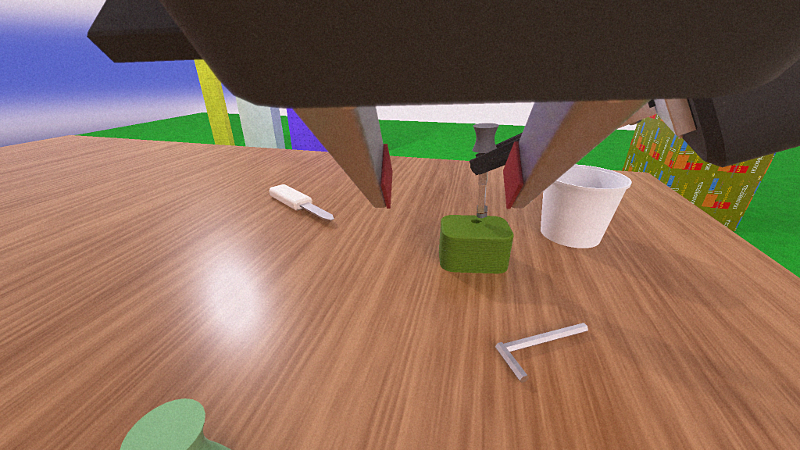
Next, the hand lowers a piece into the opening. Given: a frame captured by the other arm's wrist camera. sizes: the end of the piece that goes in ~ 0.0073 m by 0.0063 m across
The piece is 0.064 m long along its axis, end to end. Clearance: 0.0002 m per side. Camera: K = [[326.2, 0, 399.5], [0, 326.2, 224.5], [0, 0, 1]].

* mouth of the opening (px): (475, 221)
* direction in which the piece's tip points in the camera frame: [0.07, 0.89, 0.46]
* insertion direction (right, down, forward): [0.00, 0.89, 0.45]
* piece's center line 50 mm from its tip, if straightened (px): (489, 147)
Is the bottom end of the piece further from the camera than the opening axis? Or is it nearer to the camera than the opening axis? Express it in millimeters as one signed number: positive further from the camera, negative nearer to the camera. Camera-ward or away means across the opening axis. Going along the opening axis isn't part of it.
-0.7
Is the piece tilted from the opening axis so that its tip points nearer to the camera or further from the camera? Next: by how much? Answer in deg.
further, 2°
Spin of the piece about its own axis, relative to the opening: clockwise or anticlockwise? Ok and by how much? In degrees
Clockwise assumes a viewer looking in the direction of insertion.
Can't tell exactly from this view: probably between 54° clockwise and 9° clockwise. I'd look again from closer, or from another side.
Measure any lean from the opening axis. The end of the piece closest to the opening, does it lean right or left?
It leans right.
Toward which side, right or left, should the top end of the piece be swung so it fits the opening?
right
